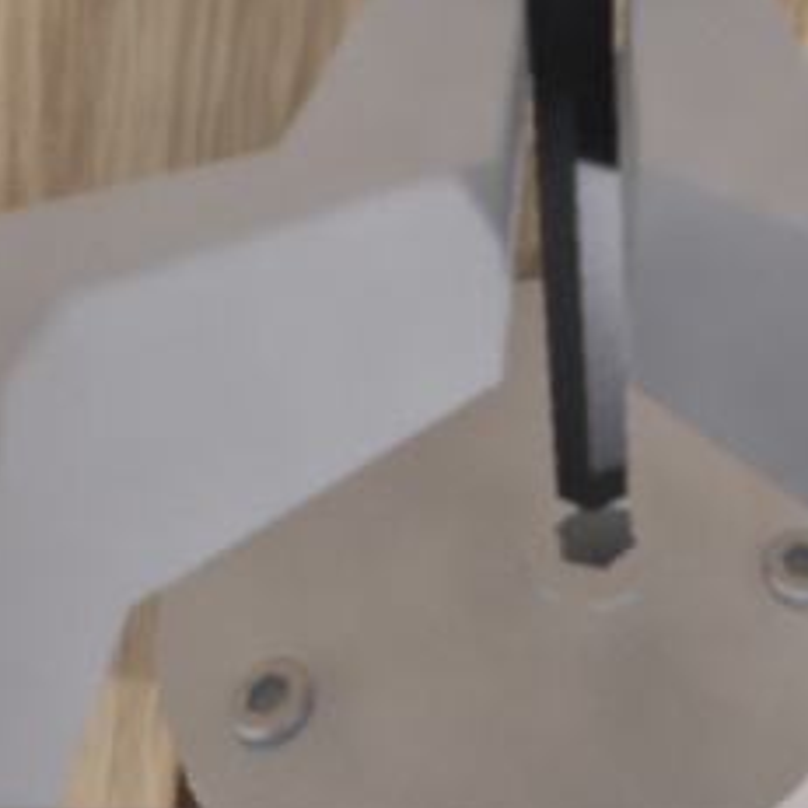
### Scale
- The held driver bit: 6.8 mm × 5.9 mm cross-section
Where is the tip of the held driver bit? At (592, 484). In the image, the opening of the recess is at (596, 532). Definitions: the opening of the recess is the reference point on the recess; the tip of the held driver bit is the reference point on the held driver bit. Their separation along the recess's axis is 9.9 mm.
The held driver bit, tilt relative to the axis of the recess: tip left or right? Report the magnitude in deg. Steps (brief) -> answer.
Tip at (592, 484)
30 mm back along its center line: (578, 175)
If it were straight, that would be at (538, 188)
The difference has a component of 42.0 px right
At about 14.08 px/mm, that's 42.0 / 14.08 = 3.0 mm
Its back end leans asin(3.0 / 30) = 6° that way, so its tip points left
Answer: 6 degrees left
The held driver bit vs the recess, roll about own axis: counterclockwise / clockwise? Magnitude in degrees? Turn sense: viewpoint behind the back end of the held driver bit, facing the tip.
10 degrees clockwise
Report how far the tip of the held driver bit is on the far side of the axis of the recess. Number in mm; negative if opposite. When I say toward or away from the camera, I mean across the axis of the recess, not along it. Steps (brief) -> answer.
Tip at (592, 484), recess at (596, 532)
Gap along the axis ≈ 9.9 mm
Pushed straight in, it lands at (607, 563)
Its miss has a component of 33.4 px towards the camera
Scale that way ≈ 9.63 px/mm
Offset = 33.4 / 9.63 = 3.5 mm
Answer: -3.5
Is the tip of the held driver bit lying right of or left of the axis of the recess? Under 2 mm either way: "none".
none
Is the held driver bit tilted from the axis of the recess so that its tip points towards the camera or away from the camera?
towards
